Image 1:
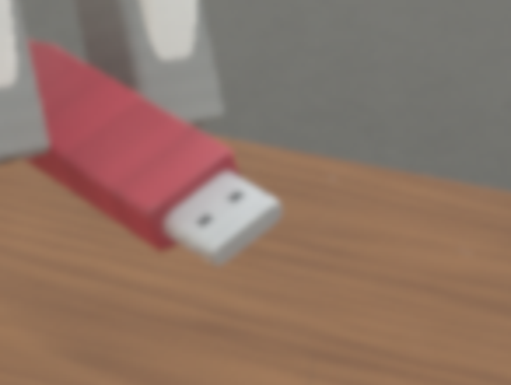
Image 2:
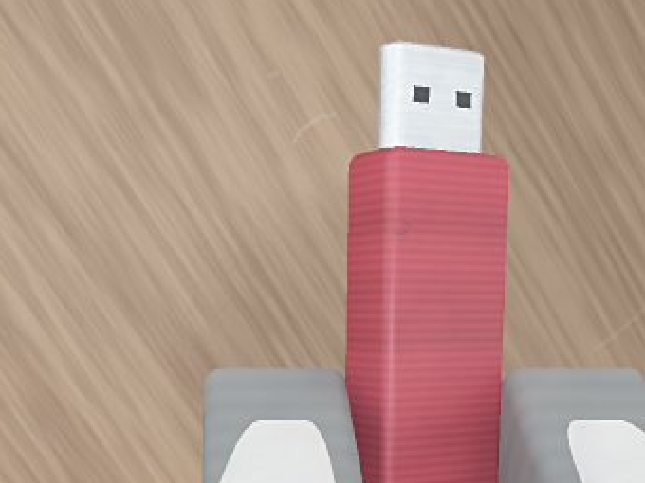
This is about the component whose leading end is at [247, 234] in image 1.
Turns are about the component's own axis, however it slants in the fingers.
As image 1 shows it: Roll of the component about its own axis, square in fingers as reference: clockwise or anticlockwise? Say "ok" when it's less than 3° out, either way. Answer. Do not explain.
Anticlockwise
